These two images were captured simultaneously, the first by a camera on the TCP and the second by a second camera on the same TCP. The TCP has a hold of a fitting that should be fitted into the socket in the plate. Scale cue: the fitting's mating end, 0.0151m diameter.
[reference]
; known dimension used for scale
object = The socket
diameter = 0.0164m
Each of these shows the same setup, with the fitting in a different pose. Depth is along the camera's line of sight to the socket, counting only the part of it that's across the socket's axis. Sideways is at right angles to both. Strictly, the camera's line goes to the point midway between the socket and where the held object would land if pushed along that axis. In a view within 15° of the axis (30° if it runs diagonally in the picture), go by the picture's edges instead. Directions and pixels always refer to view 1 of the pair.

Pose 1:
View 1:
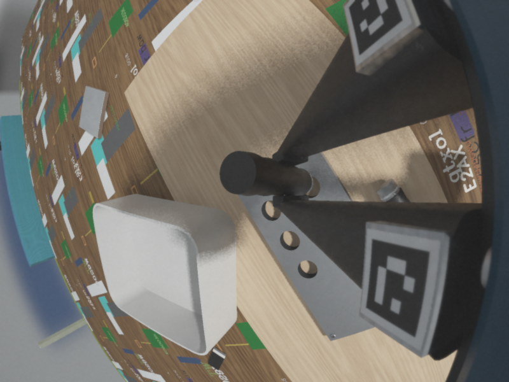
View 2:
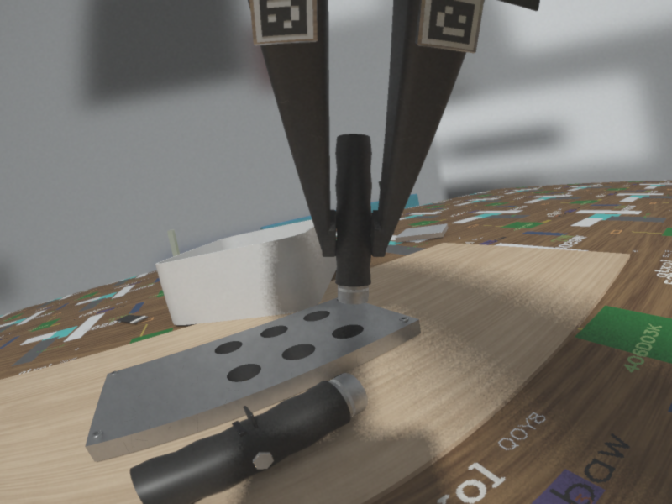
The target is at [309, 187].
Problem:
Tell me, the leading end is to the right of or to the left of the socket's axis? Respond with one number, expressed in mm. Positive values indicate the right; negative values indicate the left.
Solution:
-0.9

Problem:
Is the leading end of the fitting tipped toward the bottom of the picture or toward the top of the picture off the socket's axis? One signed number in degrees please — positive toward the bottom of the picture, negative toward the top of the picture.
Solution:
10.9

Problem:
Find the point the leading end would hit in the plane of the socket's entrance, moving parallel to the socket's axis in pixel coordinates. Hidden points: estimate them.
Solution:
[308, 179]

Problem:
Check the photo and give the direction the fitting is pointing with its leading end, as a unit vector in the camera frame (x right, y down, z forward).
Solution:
[0.48, 0.02, 0.88]

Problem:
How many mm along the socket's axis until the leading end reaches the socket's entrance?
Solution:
15.7 mm

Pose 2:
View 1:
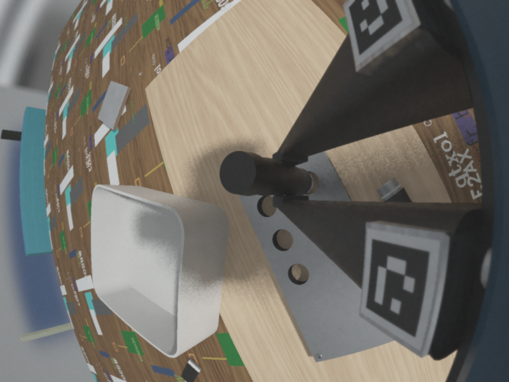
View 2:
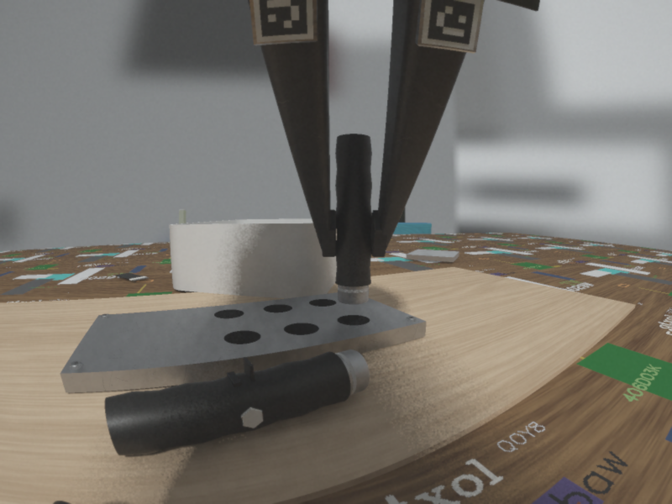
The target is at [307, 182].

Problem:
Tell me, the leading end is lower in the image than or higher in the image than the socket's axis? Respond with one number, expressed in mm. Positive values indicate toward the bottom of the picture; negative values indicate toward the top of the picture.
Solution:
0.4

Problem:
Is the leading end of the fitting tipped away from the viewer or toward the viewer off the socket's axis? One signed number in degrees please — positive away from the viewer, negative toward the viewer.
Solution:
0.0

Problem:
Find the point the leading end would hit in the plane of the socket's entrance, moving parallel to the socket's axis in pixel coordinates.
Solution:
[307, 183]

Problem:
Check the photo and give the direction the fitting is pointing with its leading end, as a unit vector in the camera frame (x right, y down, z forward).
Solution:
[0.48, 0.02, 0.88]

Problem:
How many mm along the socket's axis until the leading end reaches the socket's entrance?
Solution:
10.0 mm

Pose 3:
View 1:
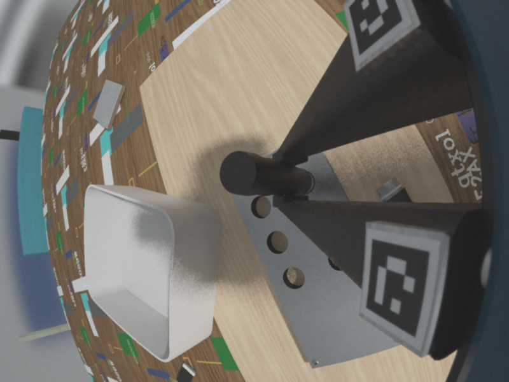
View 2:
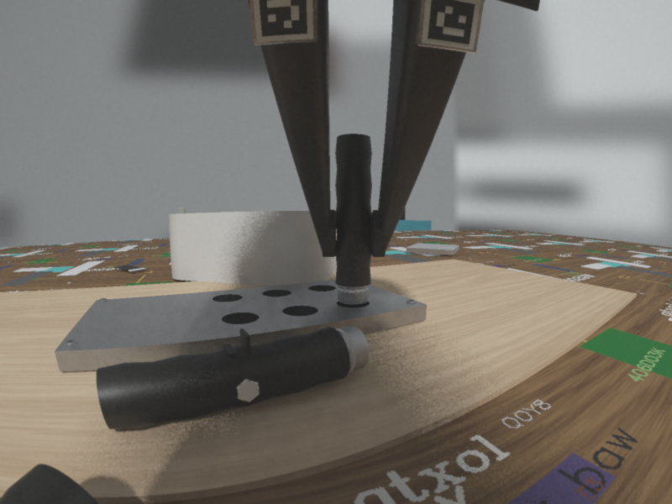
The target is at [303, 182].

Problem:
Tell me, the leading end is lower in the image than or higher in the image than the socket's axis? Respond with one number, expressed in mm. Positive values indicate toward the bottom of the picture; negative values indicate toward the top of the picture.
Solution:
0.0

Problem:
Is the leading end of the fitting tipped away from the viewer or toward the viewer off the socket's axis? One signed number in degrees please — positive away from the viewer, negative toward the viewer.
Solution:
0.0

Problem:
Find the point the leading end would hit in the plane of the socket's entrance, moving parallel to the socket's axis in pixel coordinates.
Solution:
[303, 182]

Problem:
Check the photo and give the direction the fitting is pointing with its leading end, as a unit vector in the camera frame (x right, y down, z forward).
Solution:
[0.48, 0.02, 0.88]

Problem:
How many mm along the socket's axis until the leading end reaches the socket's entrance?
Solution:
1.3 mm

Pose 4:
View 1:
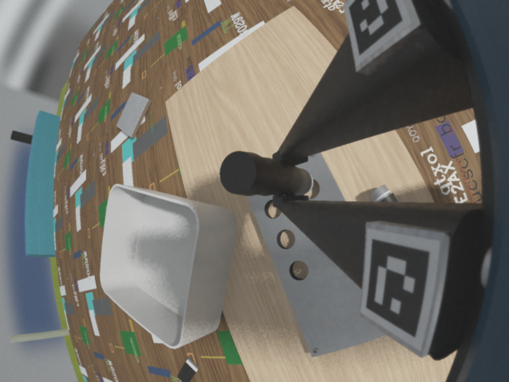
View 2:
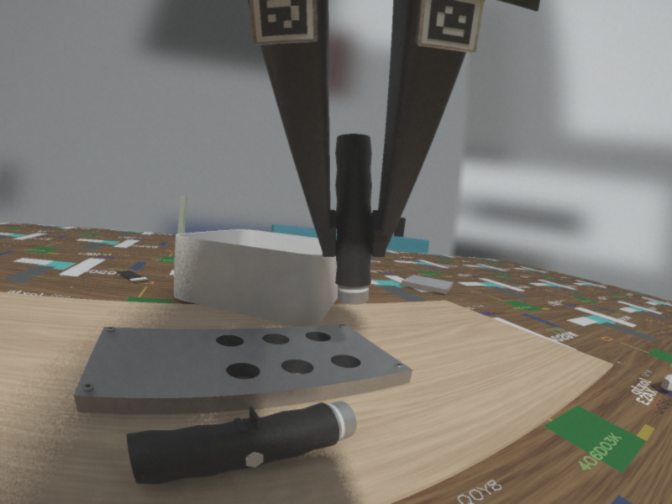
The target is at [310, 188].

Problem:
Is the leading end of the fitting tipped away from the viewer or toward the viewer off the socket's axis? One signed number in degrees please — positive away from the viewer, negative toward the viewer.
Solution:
3.5

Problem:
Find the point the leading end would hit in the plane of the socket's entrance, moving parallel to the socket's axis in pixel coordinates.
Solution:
[316, 190]

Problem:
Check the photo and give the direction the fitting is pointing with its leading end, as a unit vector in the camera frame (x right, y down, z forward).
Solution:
[0.48, 0.02, 0.88]

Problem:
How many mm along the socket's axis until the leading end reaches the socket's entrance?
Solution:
35.8 mm

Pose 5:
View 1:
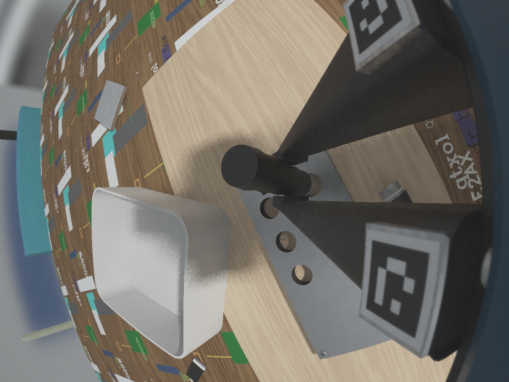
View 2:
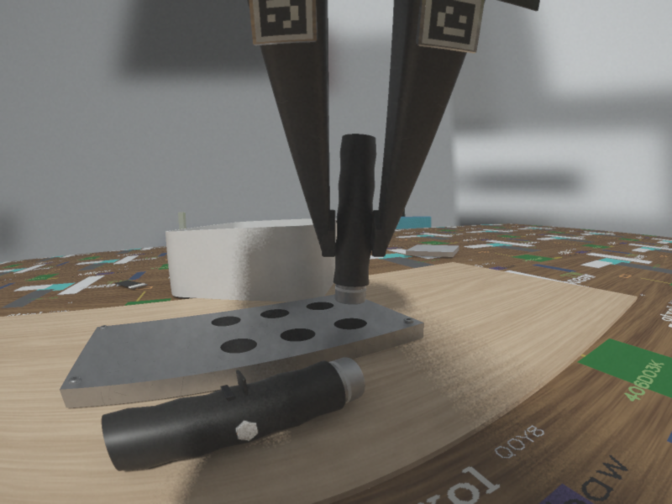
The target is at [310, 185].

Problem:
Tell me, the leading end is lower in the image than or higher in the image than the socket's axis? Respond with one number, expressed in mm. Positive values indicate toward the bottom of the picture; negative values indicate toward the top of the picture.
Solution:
-0.1

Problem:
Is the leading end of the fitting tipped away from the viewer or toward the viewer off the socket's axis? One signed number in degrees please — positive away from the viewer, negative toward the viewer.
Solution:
-0.1

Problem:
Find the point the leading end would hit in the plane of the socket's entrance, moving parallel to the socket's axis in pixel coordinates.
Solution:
[307, 185]

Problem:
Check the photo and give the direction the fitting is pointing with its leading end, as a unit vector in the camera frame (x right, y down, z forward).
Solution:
[0.47, 0.07, 0.88]

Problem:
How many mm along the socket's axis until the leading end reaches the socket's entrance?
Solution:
11.3 mm

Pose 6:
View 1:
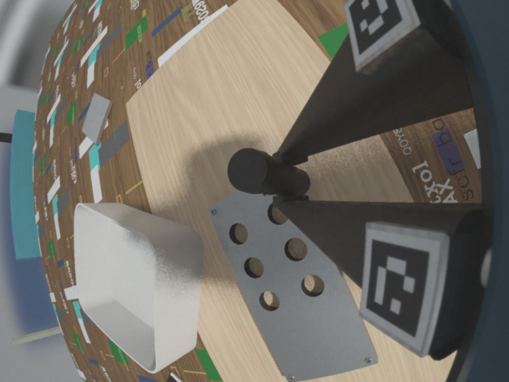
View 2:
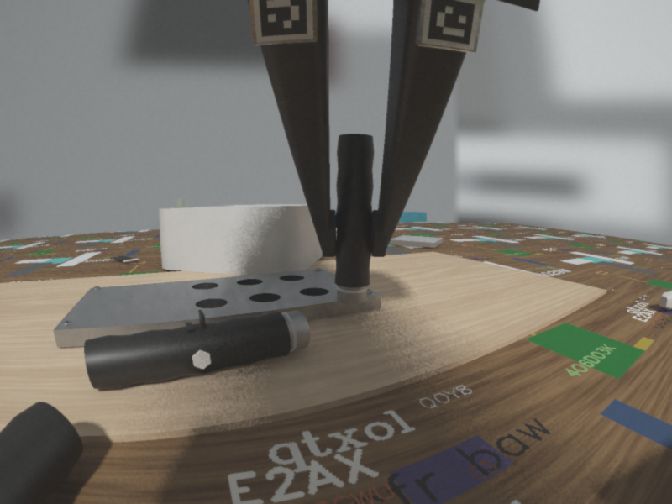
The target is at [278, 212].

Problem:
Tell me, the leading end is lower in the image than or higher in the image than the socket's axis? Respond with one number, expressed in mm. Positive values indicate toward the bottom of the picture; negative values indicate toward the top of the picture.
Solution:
-19.6

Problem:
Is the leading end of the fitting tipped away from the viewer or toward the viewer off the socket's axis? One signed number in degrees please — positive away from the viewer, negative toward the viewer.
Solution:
2.5

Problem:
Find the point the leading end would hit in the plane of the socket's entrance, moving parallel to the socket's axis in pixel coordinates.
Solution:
[300, 183]

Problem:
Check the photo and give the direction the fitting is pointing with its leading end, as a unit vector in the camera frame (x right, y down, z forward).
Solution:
[0.42, 0.04, 0.91]

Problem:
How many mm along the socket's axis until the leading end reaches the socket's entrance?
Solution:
0.5 mm
